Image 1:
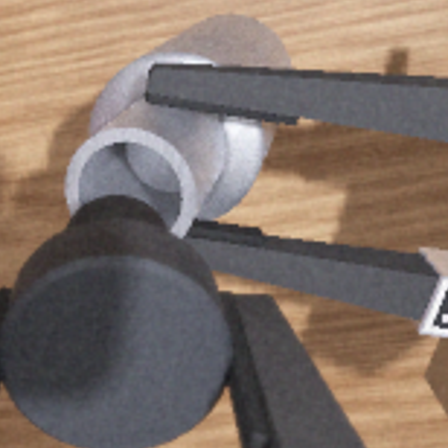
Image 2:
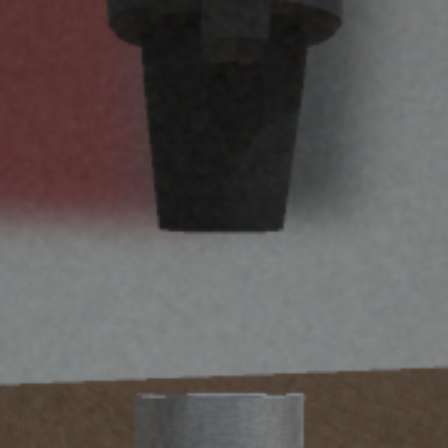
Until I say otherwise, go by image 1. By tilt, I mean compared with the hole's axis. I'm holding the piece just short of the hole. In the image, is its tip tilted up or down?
Up

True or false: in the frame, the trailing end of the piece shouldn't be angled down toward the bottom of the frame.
True

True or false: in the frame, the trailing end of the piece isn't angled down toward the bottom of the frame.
False

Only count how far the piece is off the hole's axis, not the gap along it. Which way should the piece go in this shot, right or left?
It should go left.

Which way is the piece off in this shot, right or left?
It's off to the right.

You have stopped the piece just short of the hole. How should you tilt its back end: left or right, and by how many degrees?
Left, 16°
